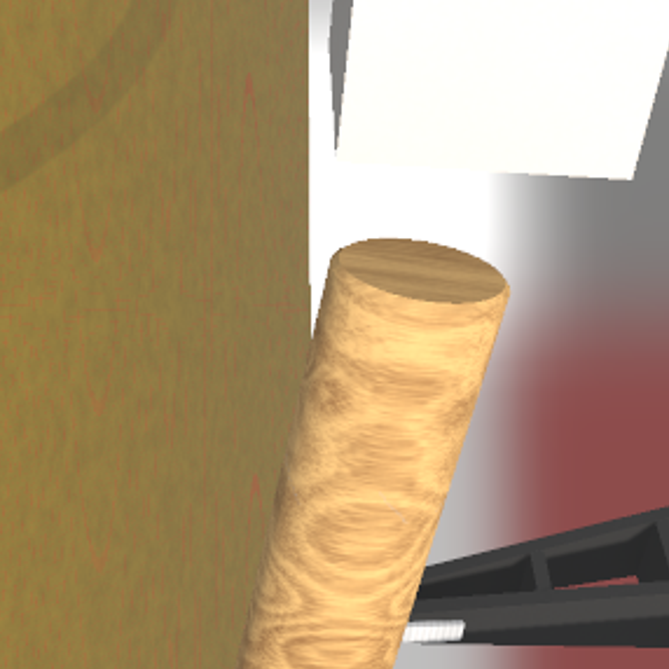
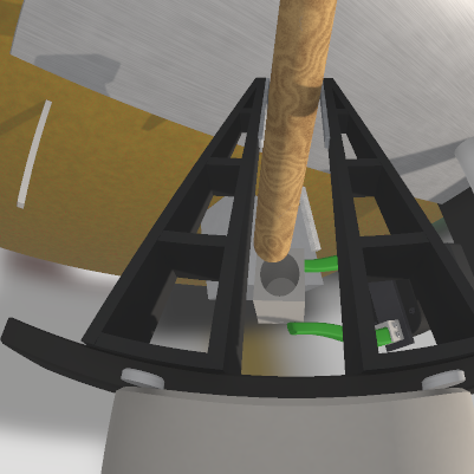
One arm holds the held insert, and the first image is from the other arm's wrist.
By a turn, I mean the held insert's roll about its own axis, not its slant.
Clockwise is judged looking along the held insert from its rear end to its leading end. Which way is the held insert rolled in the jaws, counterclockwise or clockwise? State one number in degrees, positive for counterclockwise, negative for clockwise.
-1

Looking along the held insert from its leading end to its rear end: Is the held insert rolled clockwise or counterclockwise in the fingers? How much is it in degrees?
Counterclockwise, 1°
